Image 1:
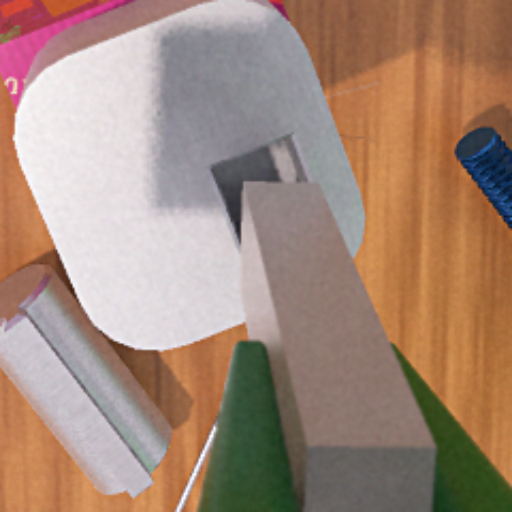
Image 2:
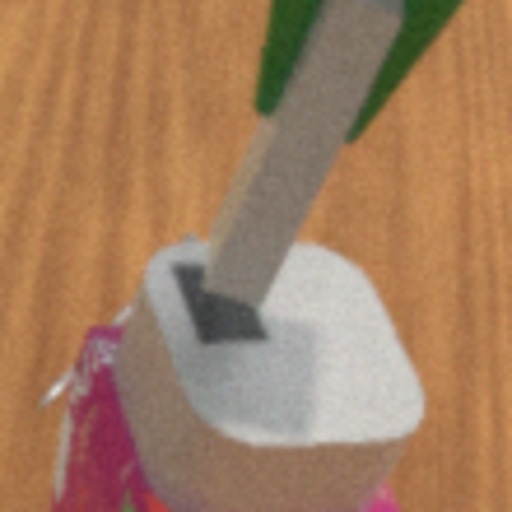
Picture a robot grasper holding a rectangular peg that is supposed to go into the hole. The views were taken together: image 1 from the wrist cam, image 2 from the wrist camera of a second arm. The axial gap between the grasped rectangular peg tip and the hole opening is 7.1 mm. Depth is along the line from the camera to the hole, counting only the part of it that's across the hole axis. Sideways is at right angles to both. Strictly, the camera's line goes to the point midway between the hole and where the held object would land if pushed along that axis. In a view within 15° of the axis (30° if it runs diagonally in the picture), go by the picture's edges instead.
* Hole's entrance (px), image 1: [272, 208]
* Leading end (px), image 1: [278, 235]
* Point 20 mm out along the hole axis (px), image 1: [298, 264]
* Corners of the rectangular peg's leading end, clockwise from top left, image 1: [242, 181], [318, 182], [313, 288], [239, 287]
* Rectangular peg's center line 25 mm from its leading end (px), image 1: [304, 322]
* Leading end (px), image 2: [235, 268]
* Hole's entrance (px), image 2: [221, 302]
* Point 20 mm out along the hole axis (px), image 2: [256, 217]
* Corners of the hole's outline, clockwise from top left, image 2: [173, 266], [239, 266], [270, 339], [201, 340]
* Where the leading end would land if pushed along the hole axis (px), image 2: [223, 298]
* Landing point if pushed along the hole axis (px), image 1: [270, 216]
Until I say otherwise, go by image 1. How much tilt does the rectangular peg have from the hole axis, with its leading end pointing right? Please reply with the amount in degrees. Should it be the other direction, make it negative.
3
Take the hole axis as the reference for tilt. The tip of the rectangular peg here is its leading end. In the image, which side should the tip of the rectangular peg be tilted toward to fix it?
Left
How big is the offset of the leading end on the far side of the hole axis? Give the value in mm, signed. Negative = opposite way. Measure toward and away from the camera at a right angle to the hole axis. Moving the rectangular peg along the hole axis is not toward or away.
1
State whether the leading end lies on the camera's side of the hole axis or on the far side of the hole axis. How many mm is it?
1 mm to the far side
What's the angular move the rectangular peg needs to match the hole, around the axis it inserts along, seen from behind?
22 degrees counterclockwise
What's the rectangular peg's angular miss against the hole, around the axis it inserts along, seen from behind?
22 degrees clockwise
